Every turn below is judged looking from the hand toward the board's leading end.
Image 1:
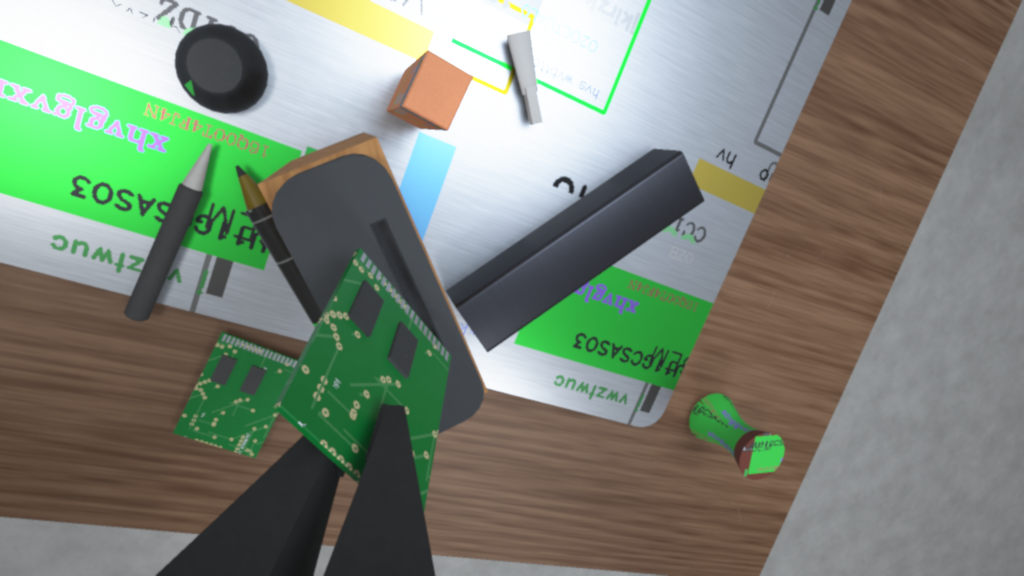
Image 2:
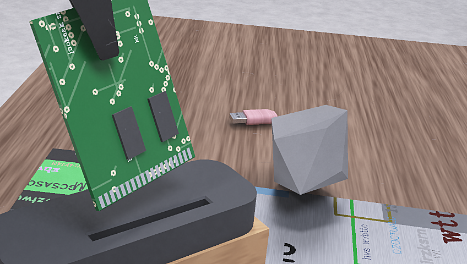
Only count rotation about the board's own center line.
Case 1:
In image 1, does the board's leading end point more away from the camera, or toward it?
Away
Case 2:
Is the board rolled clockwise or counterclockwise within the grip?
Counterclockwise
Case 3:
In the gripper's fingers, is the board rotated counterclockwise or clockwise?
Counterclockwise
